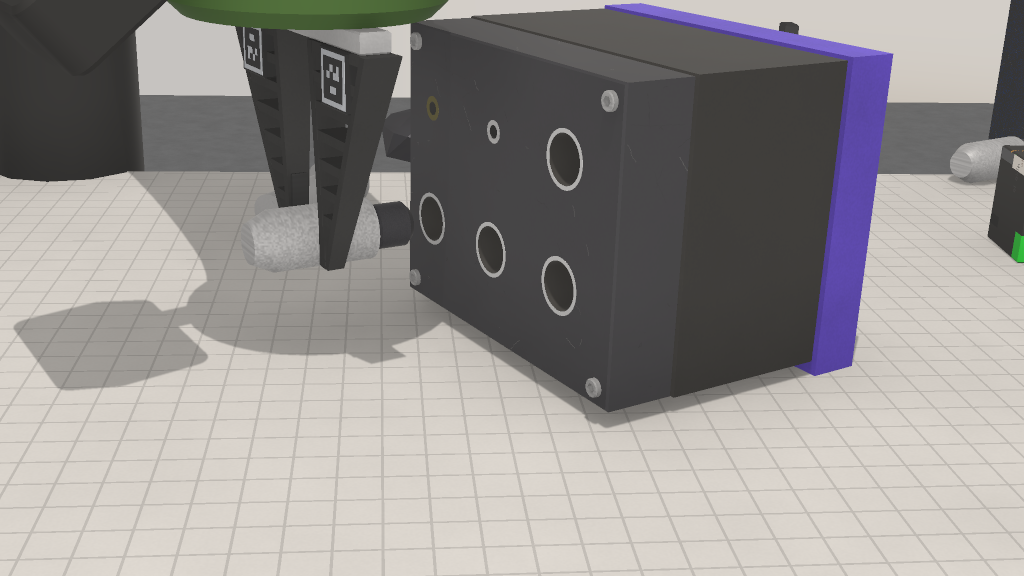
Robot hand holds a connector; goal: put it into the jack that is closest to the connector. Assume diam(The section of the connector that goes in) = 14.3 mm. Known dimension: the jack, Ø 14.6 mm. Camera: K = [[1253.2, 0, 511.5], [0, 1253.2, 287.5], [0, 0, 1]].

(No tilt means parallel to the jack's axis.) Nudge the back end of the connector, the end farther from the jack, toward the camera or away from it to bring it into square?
Toward the camera

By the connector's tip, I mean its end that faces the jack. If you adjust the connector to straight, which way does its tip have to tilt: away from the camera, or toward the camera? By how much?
Away from the camera, 2.1 degrees

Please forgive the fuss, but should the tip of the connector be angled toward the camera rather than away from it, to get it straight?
No
